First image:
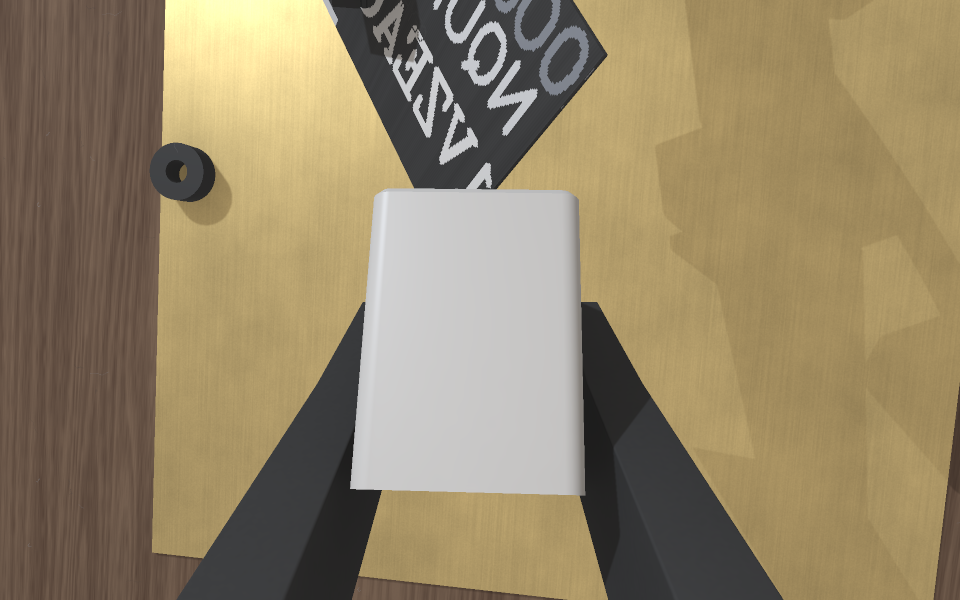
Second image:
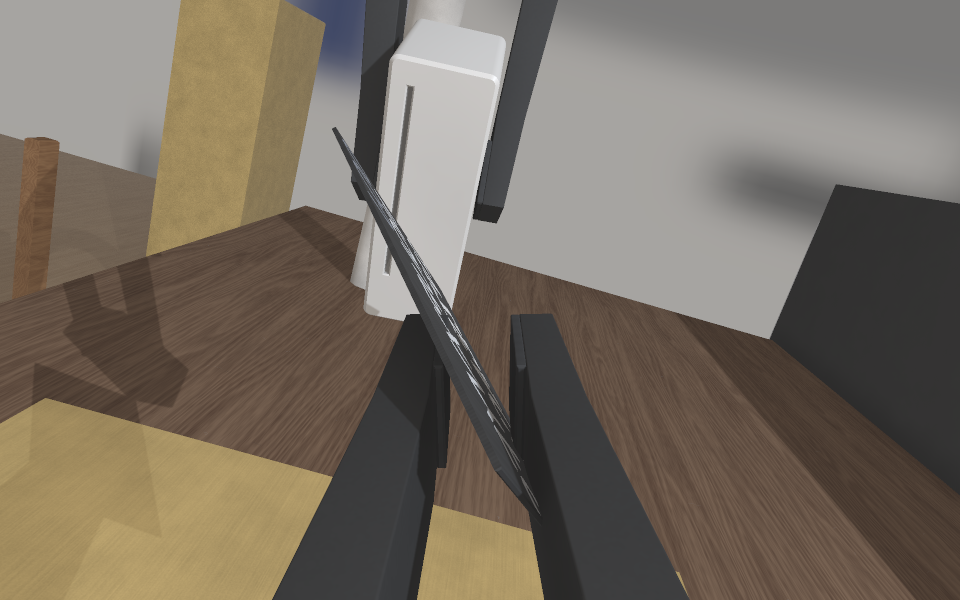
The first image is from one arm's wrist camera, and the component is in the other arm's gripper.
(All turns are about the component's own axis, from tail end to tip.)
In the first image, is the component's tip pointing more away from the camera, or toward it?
Toward
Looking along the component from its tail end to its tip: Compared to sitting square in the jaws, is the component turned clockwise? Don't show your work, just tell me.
No
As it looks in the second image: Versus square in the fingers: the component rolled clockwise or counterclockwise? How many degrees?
22° counterclockwise
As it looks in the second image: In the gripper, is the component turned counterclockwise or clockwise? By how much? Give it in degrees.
22° counterclockwise
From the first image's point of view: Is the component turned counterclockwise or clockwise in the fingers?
Clockwise
